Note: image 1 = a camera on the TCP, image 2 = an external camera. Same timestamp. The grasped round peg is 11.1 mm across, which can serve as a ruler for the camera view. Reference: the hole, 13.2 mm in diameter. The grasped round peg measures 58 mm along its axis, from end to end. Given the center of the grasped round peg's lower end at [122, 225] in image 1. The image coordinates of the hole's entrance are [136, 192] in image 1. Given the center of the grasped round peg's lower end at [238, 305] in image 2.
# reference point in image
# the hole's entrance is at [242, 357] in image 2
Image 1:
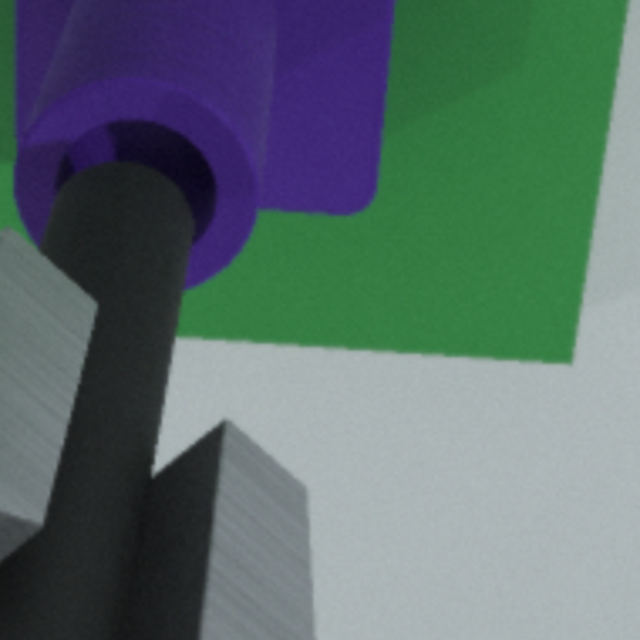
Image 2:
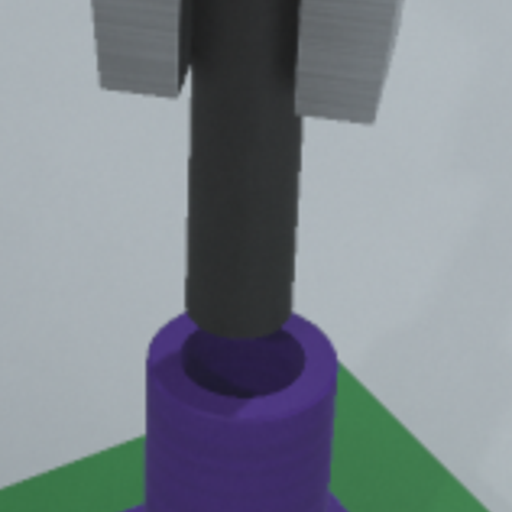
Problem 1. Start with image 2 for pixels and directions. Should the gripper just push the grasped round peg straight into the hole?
Yes. It's lined up and straight, so push it straight in.
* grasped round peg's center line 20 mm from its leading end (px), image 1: [88, 364]
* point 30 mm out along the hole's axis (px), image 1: [87, 398]
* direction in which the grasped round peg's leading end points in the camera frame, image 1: [0.00, -0.44, 0.90]
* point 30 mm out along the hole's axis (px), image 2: [253, 118]
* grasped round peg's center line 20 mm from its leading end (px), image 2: [245, 145]
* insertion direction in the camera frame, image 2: [-0.02, 0.81, 0.59]
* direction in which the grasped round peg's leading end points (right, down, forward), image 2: [-0.02, 0.81, 0.59]
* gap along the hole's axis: 0.0067 m
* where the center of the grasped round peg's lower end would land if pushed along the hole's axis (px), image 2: [236, 355]
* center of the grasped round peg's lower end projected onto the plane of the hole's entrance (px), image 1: [131, 186]
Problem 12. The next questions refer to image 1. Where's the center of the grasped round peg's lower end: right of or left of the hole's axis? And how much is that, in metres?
0.0005 m left
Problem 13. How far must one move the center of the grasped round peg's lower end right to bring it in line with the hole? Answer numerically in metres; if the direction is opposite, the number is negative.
0.0005
